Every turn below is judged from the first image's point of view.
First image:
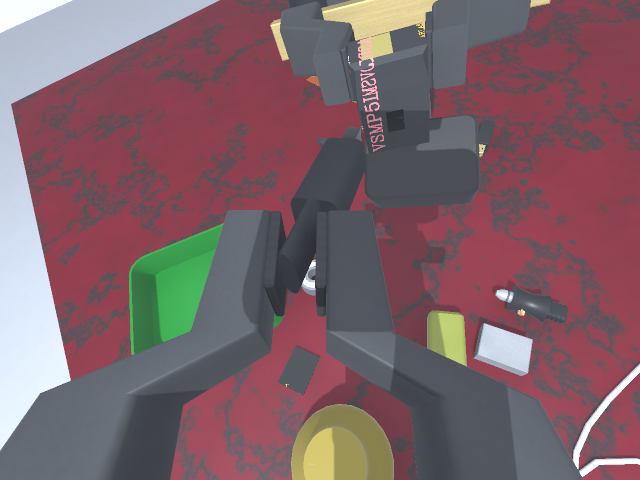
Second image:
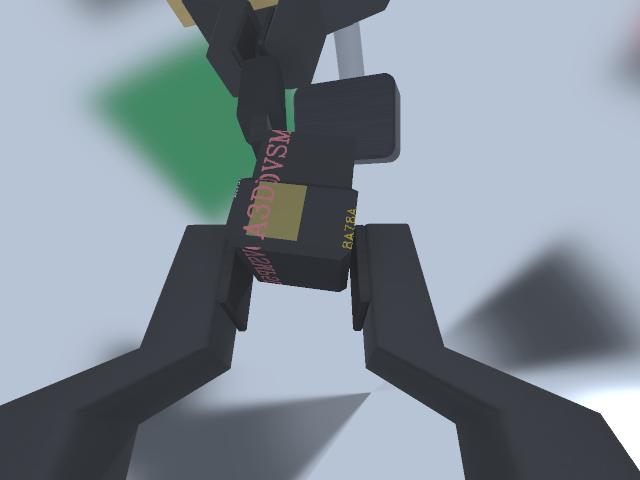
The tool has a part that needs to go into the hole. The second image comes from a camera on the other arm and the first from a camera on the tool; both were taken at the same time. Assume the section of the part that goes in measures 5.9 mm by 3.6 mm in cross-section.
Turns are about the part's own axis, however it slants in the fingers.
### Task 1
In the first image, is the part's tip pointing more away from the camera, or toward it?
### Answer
away
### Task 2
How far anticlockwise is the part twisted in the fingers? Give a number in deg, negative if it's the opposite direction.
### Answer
+7
